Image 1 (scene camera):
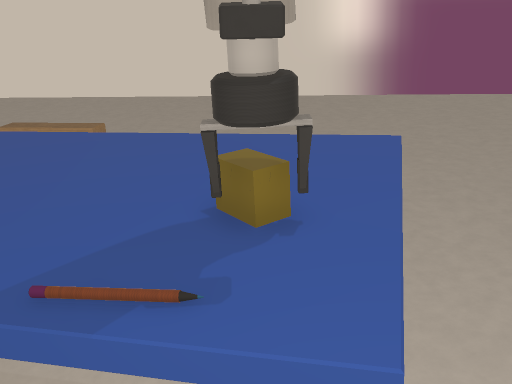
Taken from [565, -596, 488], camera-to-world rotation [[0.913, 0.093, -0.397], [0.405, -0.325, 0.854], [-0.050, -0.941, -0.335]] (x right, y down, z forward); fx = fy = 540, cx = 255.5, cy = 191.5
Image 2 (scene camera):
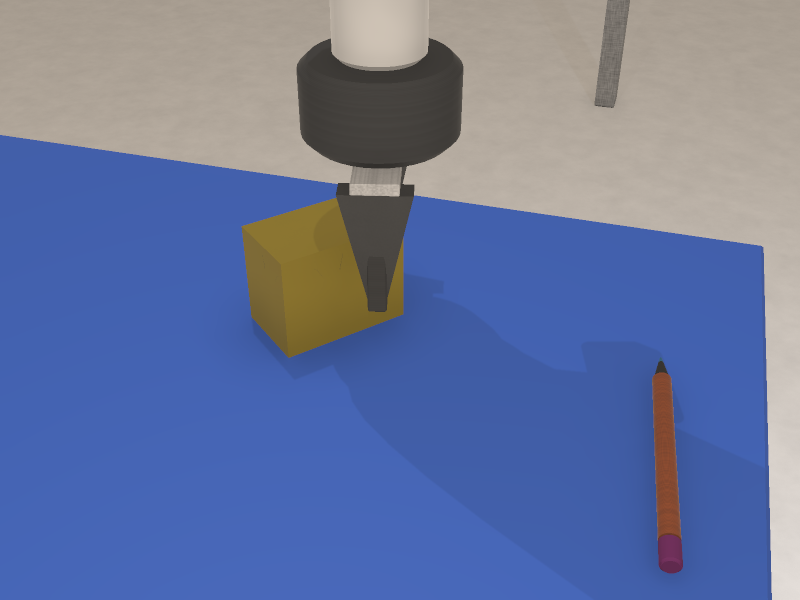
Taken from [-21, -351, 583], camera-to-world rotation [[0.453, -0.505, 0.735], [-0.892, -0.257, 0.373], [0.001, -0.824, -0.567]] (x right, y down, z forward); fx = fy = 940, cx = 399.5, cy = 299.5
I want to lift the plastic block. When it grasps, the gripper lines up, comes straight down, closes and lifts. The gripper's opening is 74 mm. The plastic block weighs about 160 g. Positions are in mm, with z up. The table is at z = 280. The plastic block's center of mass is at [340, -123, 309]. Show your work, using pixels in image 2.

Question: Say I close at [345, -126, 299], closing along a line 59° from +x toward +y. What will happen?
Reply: Open fingertips: [305, 253] and [370, 317]
Their height above the table: 19 mm
Way in: clear.
The fingers overlap it by 39 mm from their tips.
Width at the pads: 43 mm
Once gripped, the pads press on it head-on.
Weight: about 160 g
Center of mass: [325, 271], 7 mm horizontally from the middle of where it's gripped
The pads can hold that.
Answer: It's held firmly, and lifts cleanly.
